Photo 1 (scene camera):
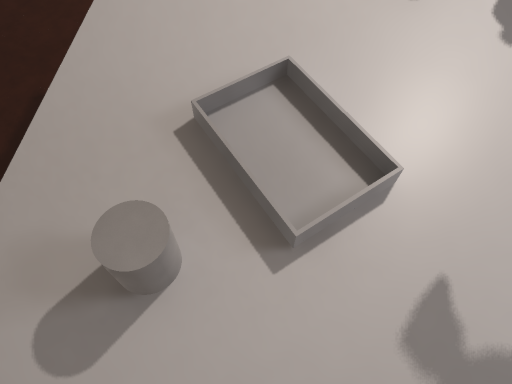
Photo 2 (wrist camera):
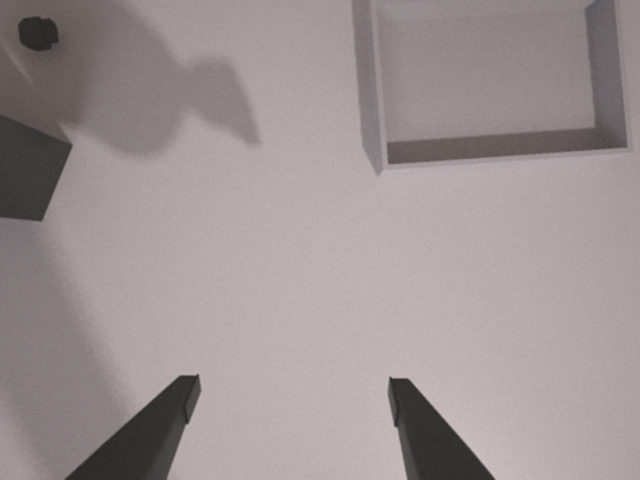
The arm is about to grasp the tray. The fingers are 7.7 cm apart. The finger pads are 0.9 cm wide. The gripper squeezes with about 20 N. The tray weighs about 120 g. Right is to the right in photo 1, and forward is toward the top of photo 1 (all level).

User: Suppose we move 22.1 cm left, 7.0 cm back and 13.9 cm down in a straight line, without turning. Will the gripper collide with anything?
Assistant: No
